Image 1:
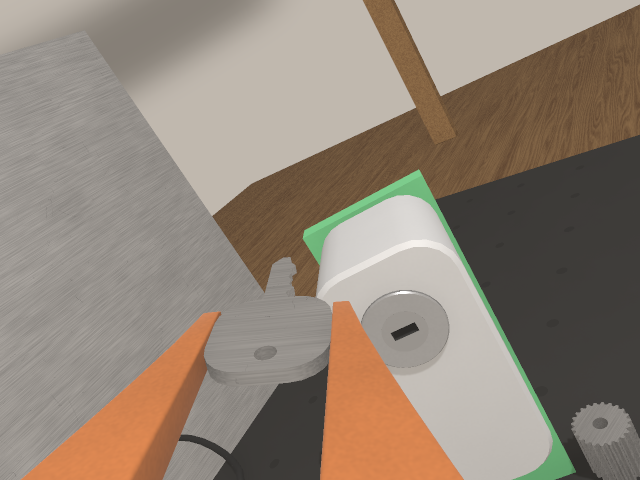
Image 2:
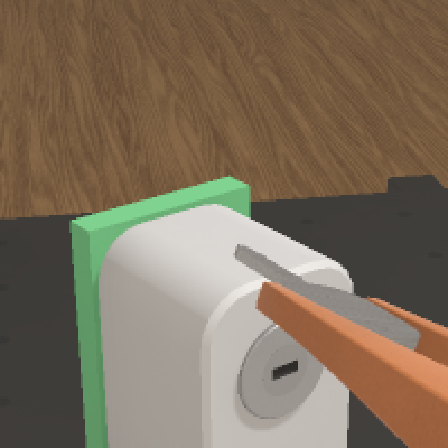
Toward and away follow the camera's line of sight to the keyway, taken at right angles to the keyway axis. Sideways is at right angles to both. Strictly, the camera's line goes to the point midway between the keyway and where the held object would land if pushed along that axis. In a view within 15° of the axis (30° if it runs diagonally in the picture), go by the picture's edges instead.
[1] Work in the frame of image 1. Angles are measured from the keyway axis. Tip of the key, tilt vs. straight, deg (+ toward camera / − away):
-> 3°
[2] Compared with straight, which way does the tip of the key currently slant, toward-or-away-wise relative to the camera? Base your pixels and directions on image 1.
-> Toward the camera
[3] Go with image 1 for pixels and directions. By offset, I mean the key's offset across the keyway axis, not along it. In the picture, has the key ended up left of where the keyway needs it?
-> Yes
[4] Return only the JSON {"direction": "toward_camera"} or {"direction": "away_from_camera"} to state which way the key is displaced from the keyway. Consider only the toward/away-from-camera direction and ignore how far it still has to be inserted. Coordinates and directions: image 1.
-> {"direction": "toward_camera"}
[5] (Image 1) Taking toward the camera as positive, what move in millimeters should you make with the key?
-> -21.8 mm
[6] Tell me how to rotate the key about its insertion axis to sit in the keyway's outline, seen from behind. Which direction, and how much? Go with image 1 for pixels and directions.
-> Counterclockwise, 23 degrees
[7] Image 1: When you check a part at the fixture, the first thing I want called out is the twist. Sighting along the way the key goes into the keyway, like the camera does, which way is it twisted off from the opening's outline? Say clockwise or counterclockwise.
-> clockwise
